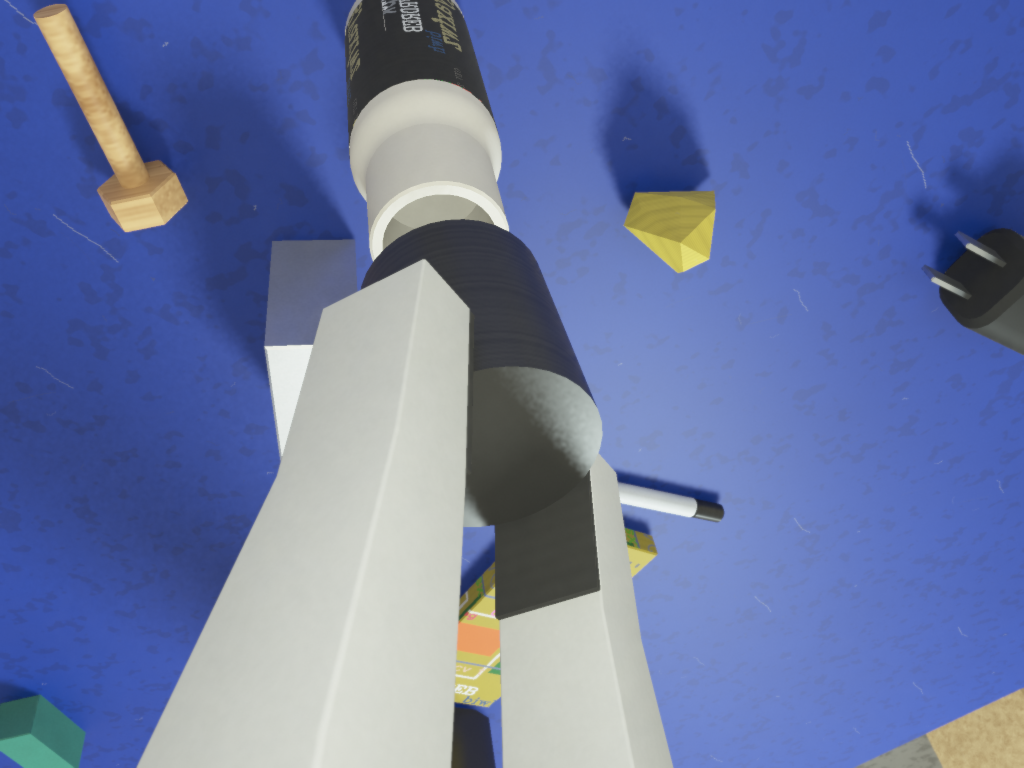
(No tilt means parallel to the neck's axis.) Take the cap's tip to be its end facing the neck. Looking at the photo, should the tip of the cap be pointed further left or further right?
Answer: It should be pointed further right.
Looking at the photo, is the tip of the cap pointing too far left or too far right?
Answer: It's pointing too far left.
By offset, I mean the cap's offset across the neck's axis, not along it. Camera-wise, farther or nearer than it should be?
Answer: Nearer
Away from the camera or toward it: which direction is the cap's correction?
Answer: Away from the camera.
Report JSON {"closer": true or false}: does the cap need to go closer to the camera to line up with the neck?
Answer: {"closer": false}
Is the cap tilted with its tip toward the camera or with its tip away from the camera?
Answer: It's tilted 2° with its tip away from the camera.
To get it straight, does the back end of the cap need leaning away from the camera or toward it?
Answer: Away from the camera
